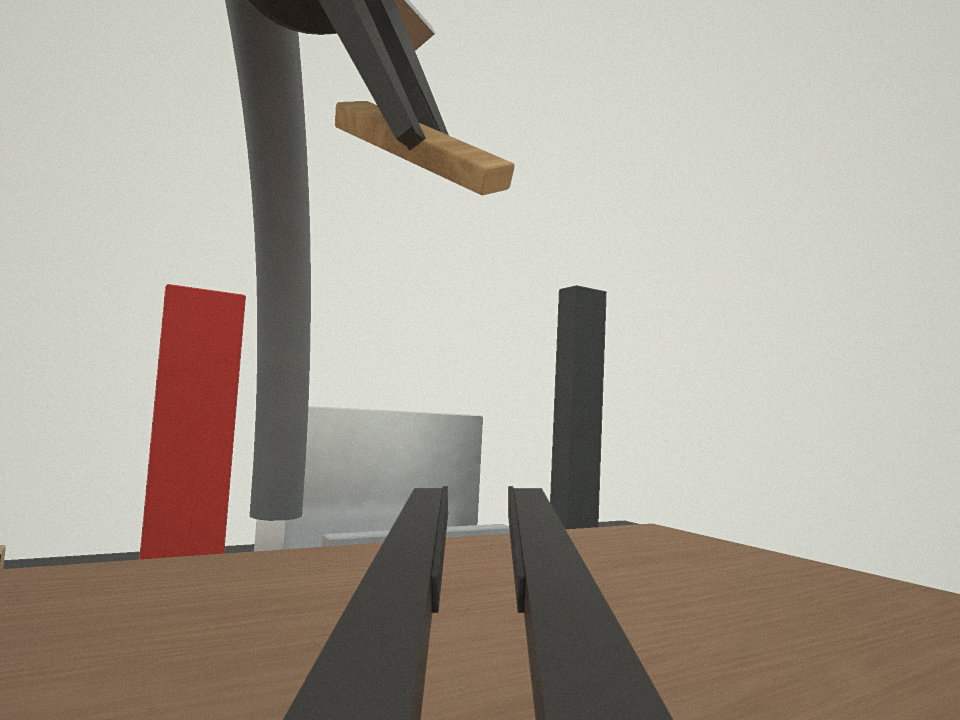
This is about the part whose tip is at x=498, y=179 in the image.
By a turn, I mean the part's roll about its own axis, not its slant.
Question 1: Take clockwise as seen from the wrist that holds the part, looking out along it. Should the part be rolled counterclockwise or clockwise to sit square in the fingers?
counterclockwise
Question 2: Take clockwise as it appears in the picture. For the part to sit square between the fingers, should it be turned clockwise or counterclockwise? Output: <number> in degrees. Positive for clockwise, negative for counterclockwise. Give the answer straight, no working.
28.8
